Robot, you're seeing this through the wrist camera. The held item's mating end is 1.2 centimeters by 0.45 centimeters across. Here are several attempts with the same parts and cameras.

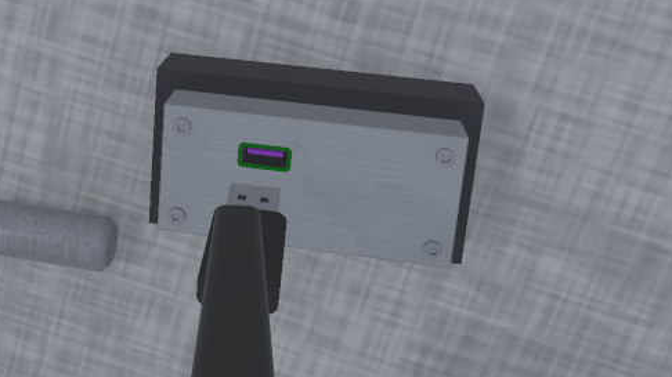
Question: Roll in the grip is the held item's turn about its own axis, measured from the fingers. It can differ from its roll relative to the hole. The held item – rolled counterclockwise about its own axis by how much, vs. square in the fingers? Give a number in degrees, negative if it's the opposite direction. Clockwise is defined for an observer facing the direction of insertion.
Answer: 0.0
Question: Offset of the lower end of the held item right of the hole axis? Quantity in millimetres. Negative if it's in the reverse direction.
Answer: 0.1
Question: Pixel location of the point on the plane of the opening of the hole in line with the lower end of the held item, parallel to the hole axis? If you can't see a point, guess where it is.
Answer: [264, 156]
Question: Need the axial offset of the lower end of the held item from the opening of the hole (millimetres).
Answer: 23.3

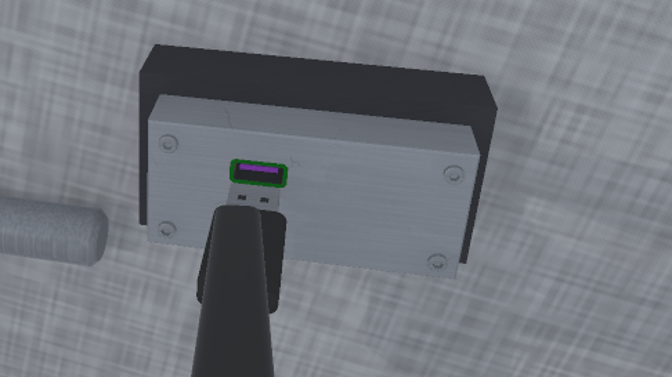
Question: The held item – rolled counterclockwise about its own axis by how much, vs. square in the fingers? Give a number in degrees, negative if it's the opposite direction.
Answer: 0.0
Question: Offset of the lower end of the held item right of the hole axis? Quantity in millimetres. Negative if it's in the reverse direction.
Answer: 0.0
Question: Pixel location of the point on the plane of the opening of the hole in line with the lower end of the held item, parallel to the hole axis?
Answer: [258, 173]
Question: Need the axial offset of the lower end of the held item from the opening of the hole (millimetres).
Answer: 8.4

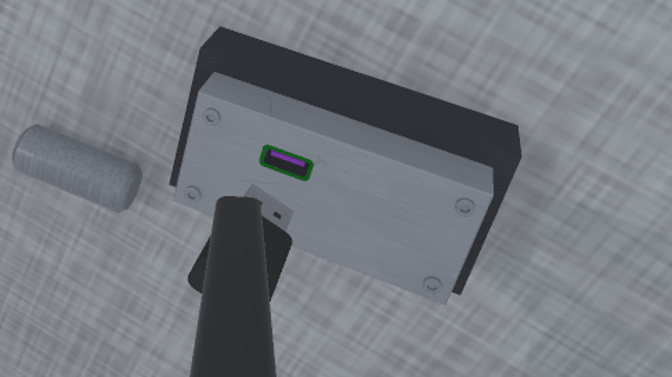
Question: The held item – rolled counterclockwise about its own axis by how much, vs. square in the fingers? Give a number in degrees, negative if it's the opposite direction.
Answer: -25.8
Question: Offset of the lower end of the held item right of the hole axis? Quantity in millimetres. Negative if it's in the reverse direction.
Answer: 0.3
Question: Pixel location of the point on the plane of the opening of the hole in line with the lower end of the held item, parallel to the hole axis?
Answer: [291, 154]
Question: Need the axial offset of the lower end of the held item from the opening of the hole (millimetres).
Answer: 24.7

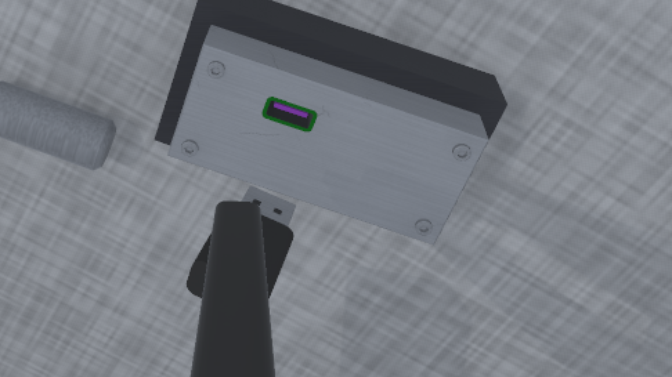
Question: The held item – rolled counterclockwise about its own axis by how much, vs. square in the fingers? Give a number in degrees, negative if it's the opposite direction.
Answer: -12.5
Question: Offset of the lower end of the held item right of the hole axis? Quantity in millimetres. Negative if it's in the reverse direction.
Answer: -1.9
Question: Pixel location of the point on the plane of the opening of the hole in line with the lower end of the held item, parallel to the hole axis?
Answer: [279, 136]
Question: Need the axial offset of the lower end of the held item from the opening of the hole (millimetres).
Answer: 31.1

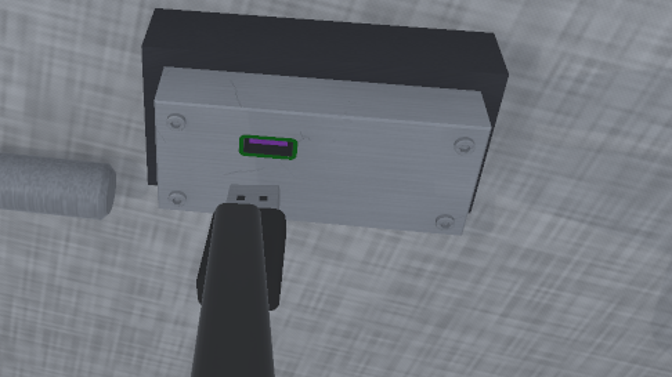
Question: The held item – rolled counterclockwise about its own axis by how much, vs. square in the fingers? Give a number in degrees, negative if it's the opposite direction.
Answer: 6.7
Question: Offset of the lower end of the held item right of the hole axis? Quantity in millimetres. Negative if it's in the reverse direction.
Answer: -2.2
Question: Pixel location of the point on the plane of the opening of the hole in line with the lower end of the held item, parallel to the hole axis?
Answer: [258, 160]
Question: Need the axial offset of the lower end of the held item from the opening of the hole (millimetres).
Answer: 11.2

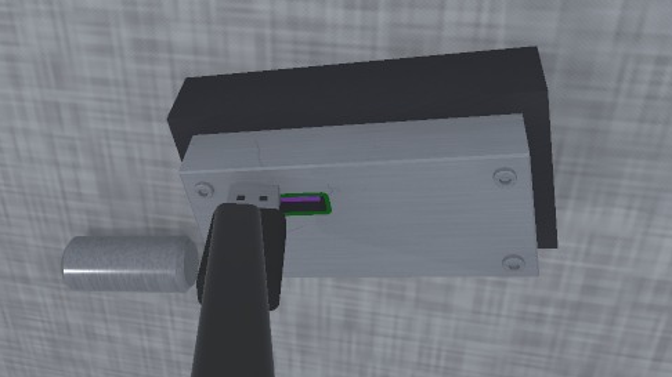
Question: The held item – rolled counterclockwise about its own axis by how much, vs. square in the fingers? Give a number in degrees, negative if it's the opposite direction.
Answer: 6.5
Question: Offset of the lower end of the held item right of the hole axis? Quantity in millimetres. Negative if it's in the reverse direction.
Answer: -11.3
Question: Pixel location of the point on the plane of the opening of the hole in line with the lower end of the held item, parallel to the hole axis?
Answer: [255, 189]
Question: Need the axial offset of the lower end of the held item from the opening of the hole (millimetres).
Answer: 1.0

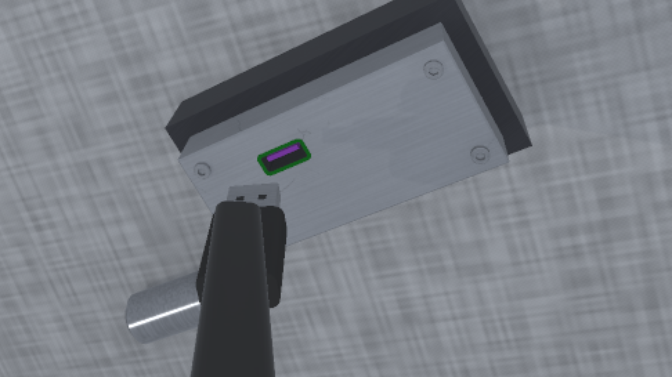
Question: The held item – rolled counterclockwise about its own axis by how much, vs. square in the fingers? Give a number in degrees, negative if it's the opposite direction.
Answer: 12.7
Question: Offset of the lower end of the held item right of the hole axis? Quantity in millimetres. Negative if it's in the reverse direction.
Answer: -4.3
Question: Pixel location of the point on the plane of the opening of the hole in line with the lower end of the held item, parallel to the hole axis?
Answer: [272, 141]
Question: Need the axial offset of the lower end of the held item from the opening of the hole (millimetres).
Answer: 25.7

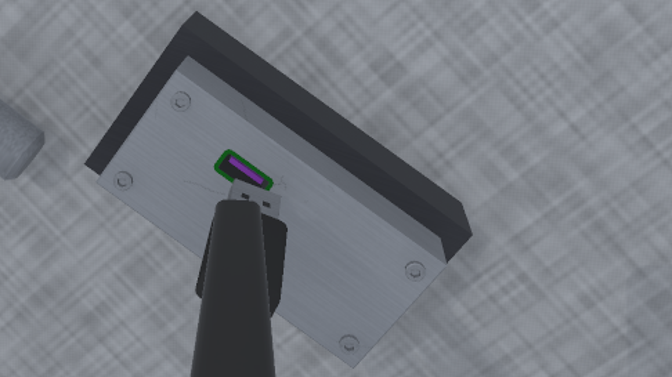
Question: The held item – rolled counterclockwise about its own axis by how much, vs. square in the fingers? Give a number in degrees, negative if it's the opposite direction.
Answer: -17.3
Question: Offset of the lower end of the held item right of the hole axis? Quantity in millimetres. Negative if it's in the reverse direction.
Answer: 4.0
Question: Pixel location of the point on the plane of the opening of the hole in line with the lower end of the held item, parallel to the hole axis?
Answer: [256, 187]
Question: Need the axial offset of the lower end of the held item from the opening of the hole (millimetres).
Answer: 3.4
